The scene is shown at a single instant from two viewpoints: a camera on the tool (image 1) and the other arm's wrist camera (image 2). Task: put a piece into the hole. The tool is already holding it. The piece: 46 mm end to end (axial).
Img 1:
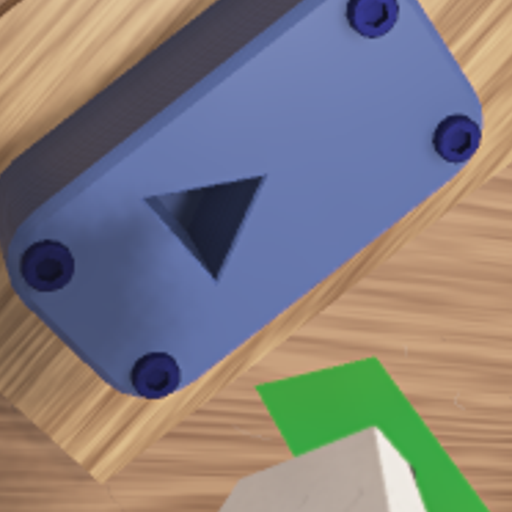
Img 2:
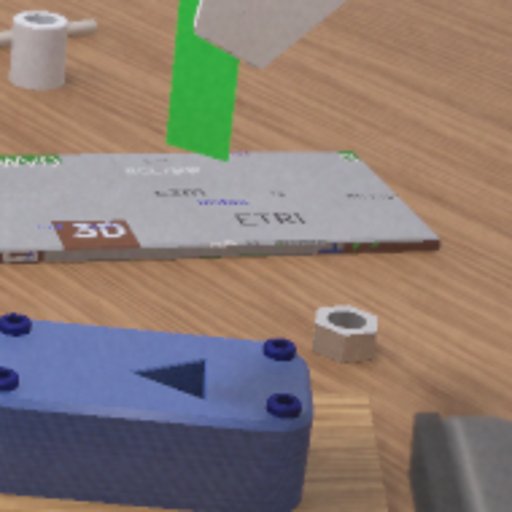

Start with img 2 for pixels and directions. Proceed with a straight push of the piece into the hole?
Yes. It's lined up and straight, so push it straight in.
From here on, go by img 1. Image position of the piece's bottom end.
(318, 401)
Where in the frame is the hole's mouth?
(208, 220)
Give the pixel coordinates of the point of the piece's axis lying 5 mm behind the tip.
(336, 429)
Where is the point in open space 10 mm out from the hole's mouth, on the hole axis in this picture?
(230, 255)
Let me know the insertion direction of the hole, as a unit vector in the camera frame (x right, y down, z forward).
[-0.36, -0.44, 0.82]
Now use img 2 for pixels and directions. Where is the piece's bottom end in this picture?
(207, 147)
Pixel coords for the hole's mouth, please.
(181, 376)
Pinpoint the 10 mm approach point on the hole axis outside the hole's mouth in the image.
(186, 324)
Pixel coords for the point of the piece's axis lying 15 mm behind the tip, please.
(216, 60)
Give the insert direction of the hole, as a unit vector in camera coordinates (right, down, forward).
[-0.10, 0.92, 0.37]
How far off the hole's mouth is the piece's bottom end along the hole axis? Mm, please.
42 mm
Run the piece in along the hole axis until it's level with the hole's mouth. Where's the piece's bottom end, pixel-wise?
(182, 377)
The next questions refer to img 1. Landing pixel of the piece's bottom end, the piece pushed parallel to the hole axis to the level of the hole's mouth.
(205, 219)
